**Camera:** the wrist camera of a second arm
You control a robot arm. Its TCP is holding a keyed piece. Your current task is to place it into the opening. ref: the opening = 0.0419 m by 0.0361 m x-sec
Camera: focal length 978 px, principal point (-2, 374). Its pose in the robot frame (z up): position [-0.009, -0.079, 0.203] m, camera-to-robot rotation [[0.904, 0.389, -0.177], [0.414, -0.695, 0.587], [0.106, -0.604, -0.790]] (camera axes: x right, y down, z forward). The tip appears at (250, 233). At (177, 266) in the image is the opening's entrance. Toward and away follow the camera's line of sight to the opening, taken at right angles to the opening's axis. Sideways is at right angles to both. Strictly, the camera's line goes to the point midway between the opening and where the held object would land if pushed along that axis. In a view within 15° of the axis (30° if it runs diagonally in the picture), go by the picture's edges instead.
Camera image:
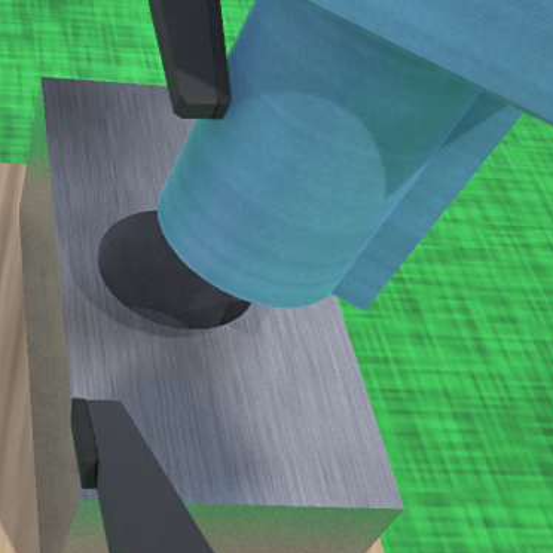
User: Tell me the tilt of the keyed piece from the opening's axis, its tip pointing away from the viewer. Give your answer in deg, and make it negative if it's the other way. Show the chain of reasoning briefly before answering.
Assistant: If it were straight, the keyed piece would be seen about 50° from end-on
It's seen about 54° from end-on
Its back end leans 54 - 50 = 4° away from the viewer, so its tip points toward the viewer
=> -4
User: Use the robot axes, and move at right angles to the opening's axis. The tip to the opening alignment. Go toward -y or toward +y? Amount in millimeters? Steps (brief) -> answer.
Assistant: Move to the right ≈ -10.9 mm, along [1.00, 0.04, 0.00]
Move away from the viewer ≈ 19.7 mm, along [-0.04, 1.00, 0.00]
y: -10.9 × 0.04 + 19.7 × 1.0 = 19.3 mm
=> 19.3 mm +y
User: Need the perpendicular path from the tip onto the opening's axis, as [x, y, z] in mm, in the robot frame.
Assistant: [-11.7, 19.2, 0.0]
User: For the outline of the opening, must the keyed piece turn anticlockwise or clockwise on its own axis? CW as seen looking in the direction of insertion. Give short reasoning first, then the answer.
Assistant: Across its tip, its midline runs from (149, 179) to (354, 288)
Matched to the opening, that would run from (142, 215) to (353, 250)
So it's rolled about 29° clockwise
=> Anticlockwise
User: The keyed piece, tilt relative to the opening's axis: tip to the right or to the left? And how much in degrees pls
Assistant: 7° left
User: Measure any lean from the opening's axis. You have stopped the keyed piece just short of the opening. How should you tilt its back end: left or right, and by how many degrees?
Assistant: Left, 7°
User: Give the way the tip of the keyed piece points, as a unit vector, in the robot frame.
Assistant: [-0.12, -0.07, -0.99]
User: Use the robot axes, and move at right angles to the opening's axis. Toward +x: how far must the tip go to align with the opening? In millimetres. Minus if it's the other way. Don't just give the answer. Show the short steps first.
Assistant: Move to the right ≈ -10.9 mm, along [1.00, 0.04, 0.00]
Move away from the viewer ≈ 19.7 mm, along [-0.04, 1.00, 0.00]
x: -10.9 × 1.0 + 19.7 × -0.04 = -11.7 mm
=> -11.7
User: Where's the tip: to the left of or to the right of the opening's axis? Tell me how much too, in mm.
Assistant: 10.9 mm right
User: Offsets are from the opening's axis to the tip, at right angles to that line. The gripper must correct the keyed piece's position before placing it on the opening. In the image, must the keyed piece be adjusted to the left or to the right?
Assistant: To the left
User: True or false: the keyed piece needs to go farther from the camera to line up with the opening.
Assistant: True
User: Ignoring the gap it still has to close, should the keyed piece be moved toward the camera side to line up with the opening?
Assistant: No
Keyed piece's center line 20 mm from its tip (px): (303, 146)
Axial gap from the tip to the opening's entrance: 32.7 mm
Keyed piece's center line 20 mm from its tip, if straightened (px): (288, 145)
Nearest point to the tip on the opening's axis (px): (219, 151)
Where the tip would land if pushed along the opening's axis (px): (202, 346)
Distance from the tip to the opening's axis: 22.5 mm
